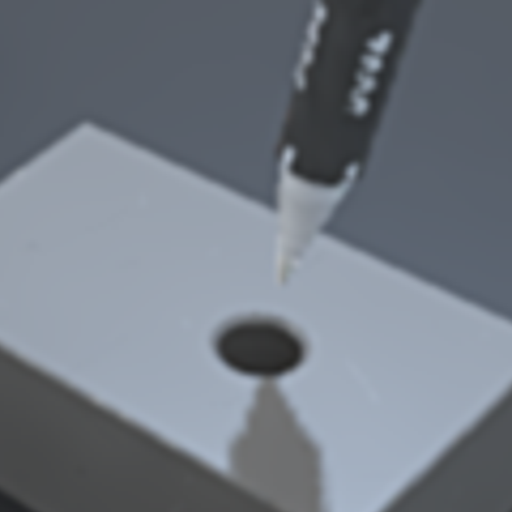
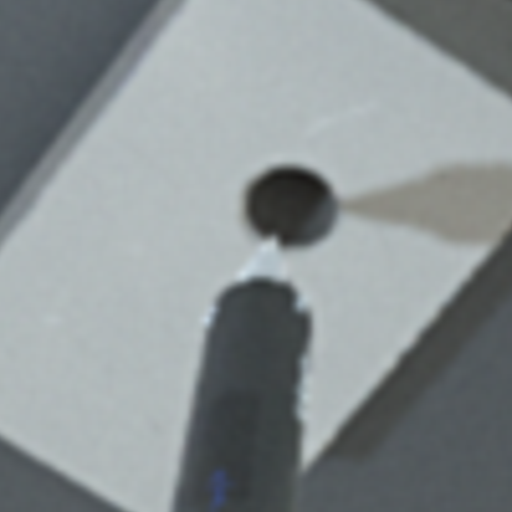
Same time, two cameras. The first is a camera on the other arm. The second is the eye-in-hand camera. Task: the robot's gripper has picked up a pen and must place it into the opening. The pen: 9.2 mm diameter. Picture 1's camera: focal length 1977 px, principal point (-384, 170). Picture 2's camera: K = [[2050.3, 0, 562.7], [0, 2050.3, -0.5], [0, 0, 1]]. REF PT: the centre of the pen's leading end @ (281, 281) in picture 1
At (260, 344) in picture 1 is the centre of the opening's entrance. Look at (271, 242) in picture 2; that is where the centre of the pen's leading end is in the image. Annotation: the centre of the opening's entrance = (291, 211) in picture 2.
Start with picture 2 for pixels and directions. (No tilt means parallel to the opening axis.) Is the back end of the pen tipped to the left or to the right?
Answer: right
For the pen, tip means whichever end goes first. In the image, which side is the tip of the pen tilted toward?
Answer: Left
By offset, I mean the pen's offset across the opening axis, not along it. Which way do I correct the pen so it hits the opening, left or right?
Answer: right
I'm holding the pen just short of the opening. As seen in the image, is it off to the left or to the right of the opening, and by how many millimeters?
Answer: To the left, 1.1 mm
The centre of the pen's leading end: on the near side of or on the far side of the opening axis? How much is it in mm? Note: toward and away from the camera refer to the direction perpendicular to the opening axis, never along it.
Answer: Near side, 1.5 mm
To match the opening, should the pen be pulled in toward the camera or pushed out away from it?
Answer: Pushed out
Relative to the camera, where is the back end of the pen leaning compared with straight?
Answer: Toward the camera
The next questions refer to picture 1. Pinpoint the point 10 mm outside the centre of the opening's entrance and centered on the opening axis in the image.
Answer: (266, 279)
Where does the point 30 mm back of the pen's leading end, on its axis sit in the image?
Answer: (344, 81)
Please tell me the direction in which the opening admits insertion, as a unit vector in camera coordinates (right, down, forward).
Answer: [0.13, 0.79, 0.60]
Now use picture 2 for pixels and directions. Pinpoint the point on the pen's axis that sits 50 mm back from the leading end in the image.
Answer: (236, 494)
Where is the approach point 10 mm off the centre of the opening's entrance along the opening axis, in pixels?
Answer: (277, 261)
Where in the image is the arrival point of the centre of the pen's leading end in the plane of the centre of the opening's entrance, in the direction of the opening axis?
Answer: (284, 197)
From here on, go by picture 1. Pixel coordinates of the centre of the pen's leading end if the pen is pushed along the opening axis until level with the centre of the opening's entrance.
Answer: (275, 341)
